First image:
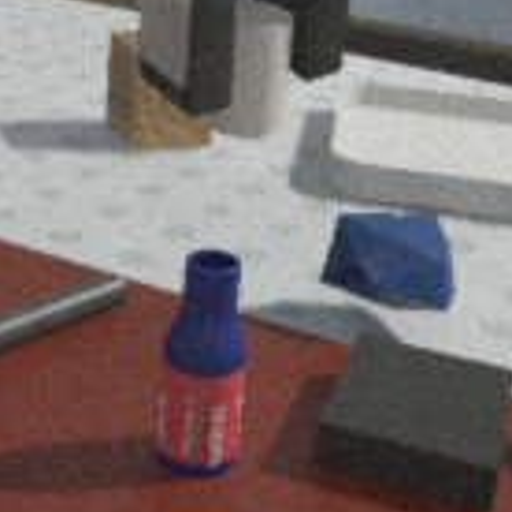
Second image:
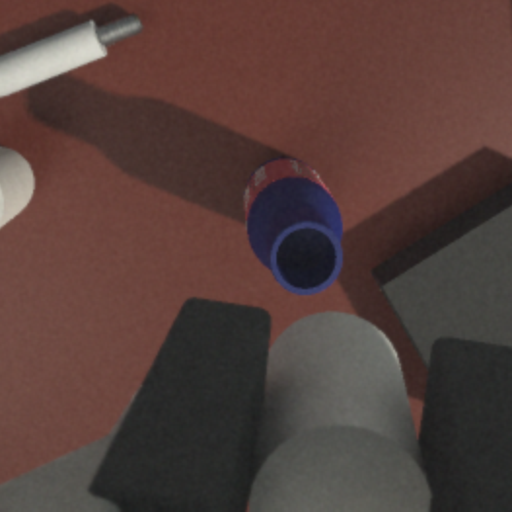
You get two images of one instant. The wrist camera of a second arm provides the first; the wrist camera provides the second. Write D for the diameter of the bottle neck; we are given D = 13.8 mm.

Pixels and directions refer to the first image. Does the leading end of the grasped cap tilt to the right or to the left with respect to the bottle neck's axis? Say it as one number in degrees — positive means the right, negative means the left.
1

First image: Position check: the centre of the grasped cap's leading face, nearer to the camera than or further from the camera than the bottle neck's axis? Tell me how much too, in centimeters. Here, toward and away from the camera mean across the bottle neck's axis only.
0.41 cm nearer

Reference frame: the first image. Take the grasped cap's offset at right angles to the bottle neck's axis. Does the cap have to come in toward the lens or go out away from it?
out

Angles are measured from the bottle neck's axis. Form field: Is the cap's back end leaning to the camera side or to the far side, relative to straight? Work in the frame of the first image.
The back end leans 8° to the camera side.
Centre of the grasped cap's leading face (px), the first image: [241, 120]
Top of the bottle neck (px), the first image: [213, 260]
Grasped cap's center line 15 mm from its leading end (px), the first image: [246, 58]
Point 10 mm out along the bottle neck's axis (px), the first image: [217, 221]
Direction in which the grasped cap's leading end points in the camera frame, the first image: [-0.04, 0.89, 0.46]
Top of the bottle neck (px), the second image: [306, 258]
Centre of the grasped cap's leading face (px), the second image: [332, 377]
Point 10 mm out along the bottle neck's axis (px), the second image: [312, 275]
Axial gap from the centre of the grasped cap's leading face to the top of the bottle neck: 3.67 cm
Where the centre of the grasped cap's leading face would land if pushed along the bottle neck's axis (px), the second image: [304, 287]
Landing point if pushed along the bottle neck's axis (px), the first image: [226, 268]

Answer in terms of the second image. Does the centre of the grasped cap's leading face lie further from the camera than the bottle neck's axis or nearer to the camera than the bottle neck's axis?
Further
